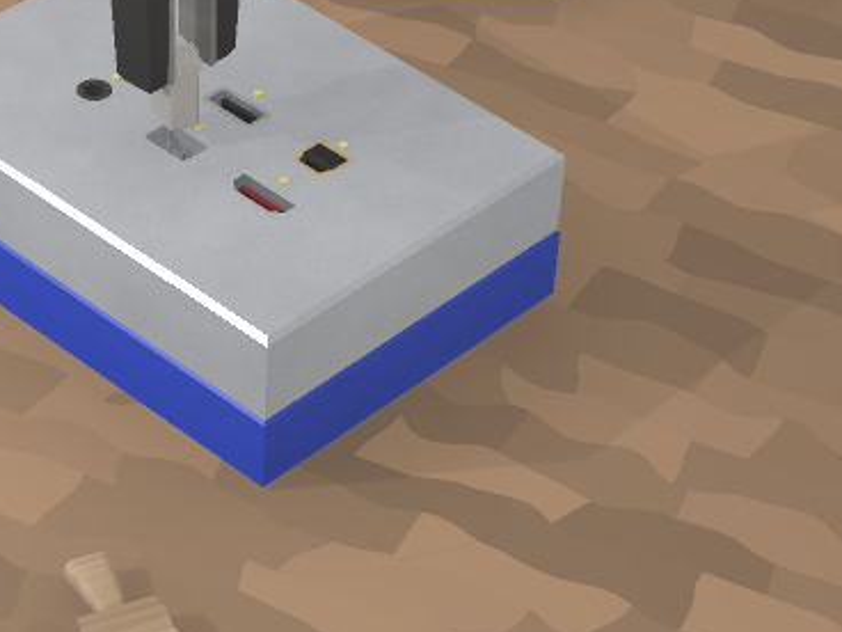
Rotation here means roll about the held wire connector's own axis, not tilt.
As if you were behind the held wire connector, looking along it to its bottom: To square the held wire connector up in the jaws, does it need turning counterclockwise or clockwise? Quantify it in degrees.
Counterclockwise, 23 degrees
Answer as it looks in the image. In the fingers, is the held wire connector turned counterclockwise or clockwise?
Clockwise
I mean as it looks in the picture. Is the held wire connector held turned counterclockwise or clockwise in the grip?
Clockwise
